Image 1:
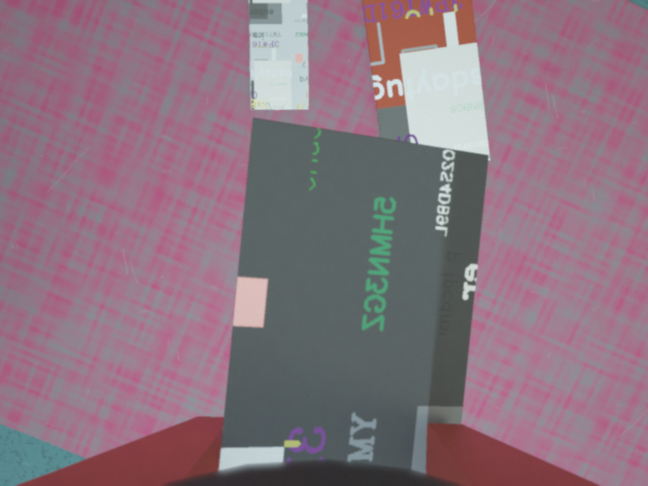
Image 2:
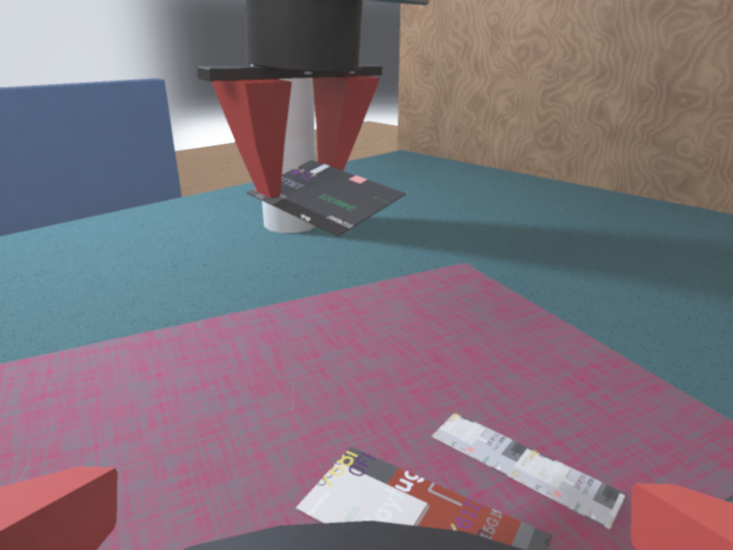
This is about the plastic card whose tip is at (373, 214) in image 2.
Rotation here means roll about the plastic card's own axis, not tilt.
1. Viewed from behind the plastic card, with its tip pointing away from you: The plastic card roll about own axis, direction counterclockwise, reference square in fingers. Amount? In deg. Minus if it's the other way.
-15.6
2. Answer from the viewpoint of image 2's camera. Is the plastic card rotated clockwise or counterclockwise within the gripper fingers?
counterclockwise
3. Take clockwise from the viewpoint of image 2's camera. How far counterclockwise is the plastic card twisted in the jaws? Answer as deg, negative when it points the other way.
15.6
